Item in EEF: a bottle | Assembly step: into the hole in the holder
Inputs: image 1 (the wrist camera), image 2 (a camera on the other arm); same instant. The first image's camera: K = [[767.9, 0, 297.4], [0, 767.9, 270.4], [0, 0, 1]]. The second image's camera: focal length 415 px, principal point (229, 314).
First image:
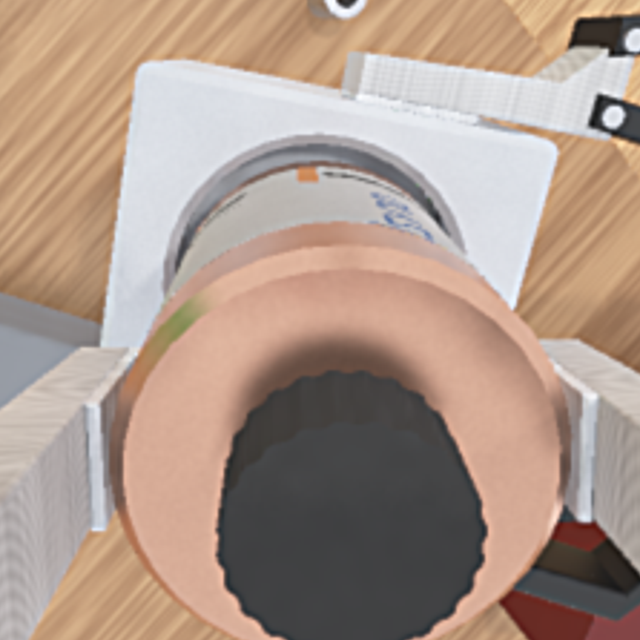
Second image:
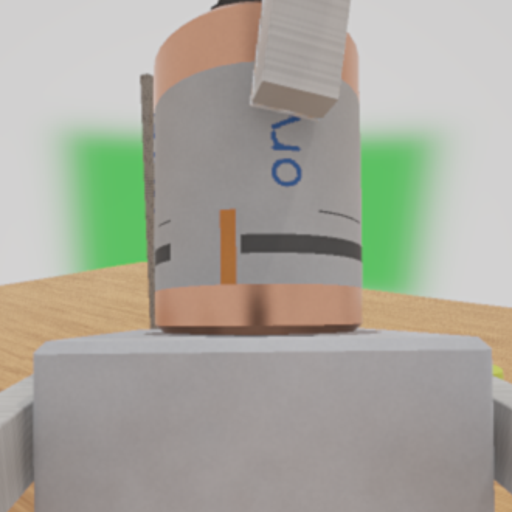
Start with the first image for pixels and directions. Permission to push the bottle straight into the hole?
Yes. It's lined up and straight, so guide it straight in.
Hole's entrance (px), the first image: (316, 288)
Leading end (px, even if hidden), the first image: (316, 292)
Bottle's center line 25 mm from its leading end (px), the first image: (323, 337)
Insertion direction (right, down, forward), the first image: [-0.02, -0.27, 0.96]
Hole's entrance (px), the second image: (260, 331)
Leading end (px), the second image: (257, 331)
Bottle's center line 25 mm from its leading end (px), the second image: (256, 237)
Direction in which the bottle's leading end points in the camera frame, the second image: [0.01, 1.00, -0.01]
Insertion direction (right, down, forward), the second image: [0.01, 1.00, -0.01]
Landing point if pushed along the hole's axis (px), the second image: (257, 331)
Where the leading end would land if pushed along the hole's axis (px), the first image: (316, 292)
